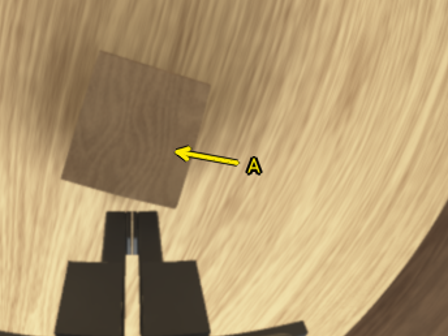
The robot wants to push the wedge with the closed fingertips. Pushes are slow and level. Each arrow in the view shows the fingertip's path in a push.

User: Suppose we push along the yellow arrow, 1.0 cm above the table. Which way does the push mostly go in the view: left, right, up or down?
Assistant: left

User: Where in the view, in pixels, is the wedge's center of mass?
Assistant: [133, 140]

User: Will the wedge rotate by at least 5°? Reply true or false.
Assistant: false
